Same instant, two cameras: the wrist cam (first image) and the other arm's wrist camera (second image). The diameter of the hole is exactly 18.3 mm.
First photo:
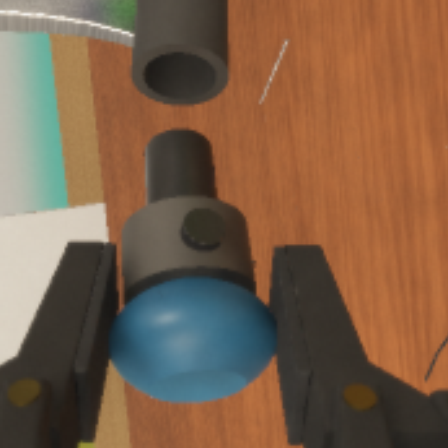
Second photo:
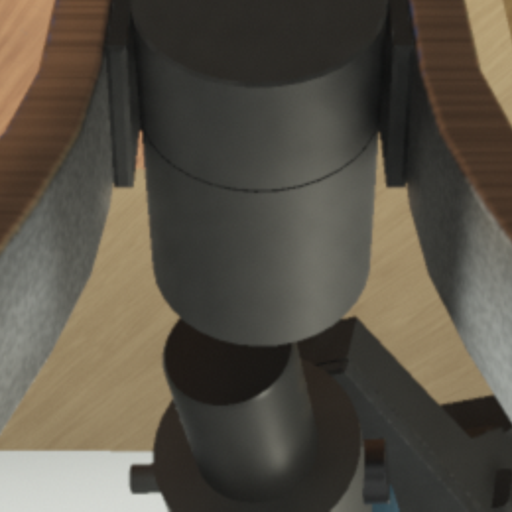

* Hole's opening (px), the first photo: (179, 76)
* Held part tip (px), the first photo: (178, 149)
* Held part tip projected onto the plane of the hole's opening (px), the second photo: (224, 248)
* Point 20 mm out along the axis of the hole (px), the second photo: (262, 363)
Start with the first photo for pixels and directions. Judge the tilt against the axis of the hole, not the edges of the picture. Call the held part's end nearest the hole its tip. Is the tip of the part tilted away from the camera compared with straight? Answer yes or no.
yes
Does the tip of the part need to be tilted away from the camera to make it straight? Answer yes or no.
no
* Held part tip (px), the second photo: (227, 348)
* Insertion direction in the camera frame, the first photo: [0.01, -0.89, 0.46]
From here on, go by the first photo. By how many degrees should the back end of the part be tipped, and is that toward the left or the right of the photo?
5°, toward the left.
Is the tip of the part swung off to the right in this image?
No.
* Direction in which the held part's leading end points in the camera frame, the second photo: [-0.15, -0.70, -0.70]
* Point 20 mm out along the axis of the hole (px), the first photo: (177, 146)
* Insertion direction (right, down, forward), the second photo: [-0.01, -0.75, -0.66]
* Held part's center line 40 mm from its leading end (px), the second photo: (274, 505)
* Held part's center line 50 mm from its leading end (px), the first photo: (194, 350)
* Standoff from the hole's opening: 0.0184 m
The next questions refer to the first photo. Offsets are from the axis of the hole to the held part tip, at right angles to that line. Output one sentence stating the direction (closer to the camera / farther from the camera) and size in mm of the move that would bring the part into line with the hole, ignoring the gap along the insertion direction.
Move it 4.3 mm closer to the camera.
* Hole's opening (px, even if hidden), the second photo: (261, 255)
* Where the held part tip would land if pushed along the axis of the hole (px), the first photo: (180, 87)
